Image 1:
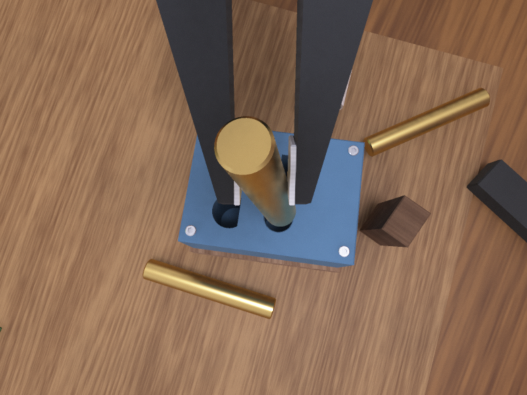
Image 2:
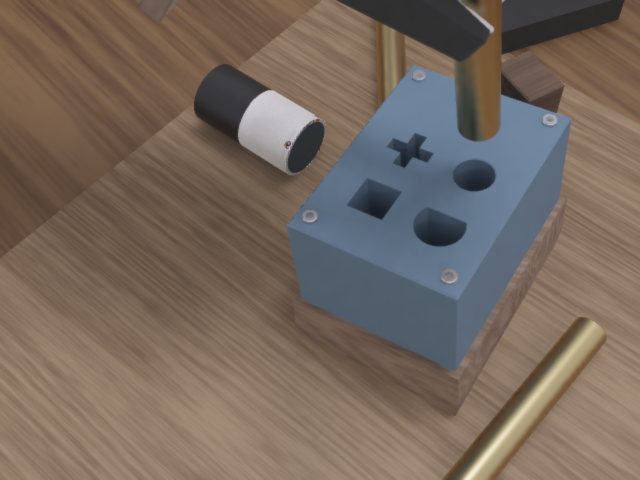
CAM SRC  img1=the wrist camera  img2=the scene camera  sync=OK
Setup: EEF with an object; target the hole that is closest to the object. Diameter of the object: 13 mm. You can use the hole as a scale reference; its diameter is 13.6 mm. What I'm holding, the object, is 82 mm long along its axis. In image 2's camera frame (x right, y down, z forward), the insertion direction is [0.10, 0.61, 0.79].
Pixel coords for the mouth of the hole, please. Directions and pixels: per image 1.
(278, 217)

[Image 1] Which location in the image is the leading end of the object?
(280, 211)

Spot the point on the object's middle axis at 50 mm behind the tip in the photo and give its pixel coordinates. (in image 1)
(264, 181)

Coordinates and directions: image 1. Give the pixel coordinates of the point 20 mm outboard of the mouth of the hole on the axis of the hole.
(280, 210)

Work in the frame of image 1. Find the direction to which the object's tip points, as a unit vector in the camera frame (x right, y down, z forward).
[0.13, 0.21, 0.97]

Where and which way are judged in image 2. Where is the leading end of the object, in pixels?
(478, 125)

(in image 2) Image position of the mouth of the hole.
(474, 174)

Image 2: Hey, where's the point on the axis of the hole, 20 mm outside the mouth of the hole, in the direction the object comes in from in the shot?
(475, 130)

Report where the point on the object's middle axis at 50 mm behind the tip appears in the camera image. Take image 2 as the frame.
(475, 6)

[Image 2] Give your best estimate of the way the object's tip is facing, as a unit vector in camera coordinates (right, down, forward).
[0.16, 0.50, 0.85]

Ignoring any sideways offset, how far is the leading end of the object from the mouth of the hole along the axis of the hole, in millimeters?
22.7 mm

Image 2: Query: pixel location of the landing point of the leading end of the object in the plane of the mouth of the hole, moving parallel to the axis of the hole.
(476, 175)

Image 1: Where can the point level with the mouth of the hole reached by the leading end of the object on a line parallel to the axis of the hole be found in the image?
(278, 219)

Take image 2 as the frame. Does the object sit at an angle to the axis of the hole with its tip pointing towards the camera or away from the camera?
Away

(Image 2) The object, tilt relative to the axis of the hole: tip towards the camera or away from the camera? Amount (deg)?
Away, 7 degrees

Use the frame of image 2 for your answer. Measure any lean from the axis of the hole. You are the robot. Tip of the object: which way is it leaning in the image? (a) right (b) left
a

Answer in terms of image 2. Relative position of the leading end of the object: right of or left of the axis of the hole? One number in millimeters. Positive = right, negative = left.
0.8

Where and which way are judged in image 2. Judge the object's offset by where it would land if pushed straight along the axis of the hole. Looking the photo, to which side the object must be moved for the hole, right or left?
Left
